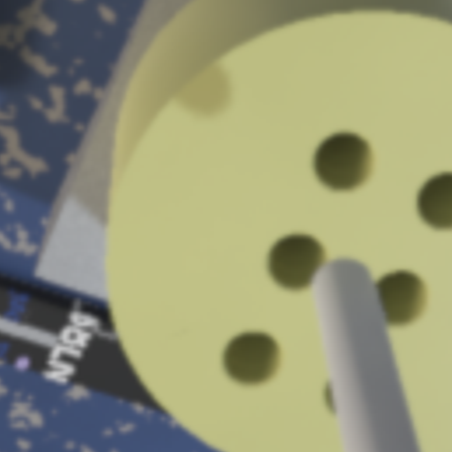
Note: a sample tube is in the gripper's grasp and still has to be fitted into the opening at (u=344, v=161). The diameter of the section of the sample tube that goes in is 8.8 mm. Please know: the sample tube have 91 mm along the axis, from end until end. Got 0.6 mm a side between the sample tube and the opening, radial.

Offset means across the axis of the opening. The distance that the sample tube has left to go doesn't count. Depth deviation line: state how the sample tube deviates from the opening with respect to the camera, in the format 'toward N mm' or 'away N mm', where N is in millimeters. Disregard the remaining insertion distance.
away 6.9 mm

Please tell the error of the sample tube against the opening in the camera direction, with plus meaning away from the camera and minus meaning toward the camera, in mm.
+6.9 mm

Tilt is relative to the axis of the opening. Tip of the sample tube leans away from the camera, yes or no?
No

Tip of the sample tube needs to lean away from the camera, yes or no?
Yes

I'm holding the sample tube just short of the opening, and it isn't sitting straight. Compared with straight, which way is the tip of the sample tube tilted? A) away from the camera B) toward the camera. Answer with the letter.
B

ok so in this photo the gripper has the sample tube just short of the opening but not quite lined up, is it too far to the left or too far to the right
too far to the left

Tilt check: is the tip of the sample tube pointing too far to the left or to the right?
right

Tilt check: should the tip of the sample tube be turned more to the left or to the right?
left

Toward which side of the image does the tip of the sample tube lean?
Right
